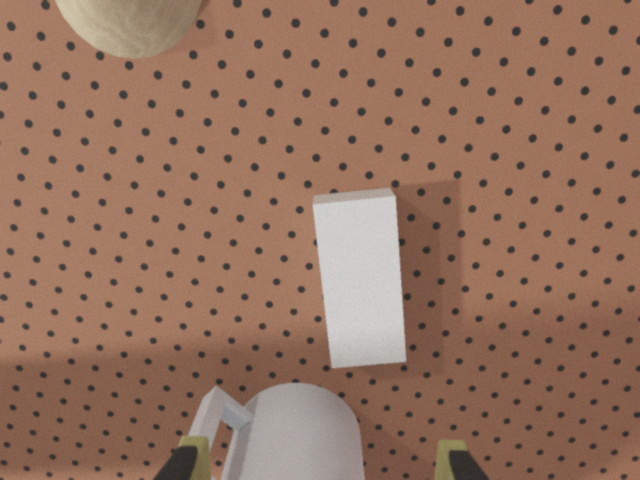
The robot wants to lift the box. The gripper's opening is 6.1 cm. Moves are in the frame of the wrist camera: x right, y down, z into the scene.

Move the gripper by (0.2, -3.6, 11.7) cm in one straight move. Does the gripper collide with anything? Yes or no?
No
